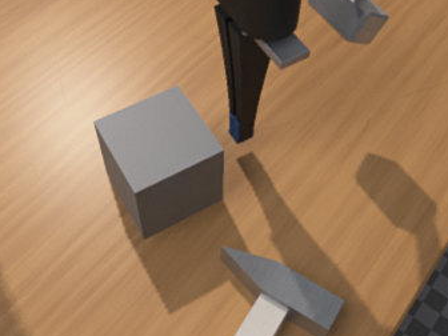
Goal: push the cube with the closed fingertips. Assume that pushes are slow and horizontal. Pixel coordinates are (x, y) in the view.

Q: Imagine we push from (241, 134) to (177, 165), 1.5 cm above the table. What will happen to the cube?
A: It slides along with almost no turn.
